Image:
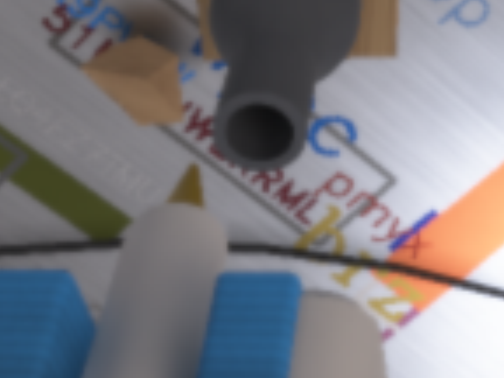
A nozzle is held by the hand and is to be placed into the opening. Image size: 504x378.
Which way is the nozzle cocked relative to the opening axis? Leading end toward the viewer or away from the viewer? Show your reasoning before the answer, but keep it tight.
If it were straight, the nozzle would be seen about 36° from end-on
It's seen about 31° from end-on
Its rear end leans 36 - 31 = 5° toward the viewer, so its leading end points away from the viewer
So: Away
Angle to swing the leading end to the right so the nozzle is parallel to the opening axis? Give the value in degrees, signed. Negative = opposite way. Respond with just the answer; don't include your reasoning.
+2
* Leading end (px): (193, 168)
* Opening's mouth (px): (259, 132)
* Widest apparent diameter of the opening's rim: 70 px
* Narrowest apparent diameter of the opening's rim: 57 px
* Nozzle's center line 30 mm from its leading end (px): (158, 321)
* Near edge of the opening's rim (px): (266, 104)
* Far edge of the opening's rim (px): (252, 160)
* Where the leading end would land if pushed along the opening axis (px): (209, 114)
